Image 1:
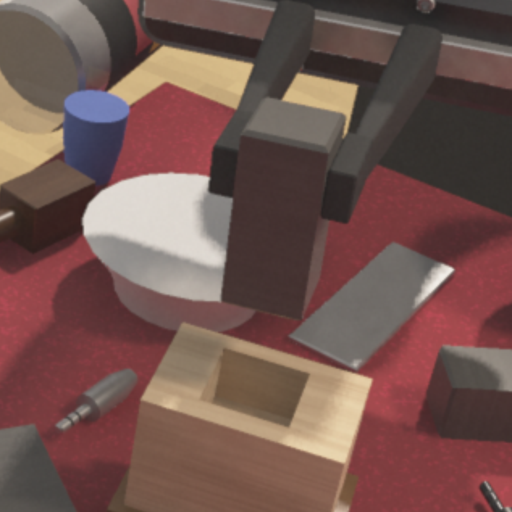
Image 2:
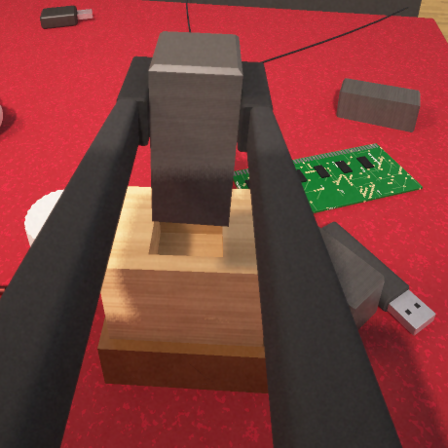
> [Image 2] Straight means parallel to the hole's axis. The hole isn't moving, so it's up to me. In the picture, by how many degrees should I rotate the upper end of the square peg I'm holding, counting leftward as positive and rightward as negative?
3.2°
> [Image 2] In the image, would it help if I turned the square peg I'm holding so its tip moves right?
Yes
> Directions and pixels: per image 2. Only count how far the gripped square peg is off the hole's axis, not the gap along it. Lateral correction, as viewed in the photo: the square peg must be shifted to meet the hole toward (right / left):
Left
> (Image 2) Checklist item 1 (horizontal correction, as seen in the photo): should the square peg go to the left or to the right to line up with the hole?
Left
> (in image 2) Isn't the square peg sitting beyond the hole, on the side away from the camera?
No
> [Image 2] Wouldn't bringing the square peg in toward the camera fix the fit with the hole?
No
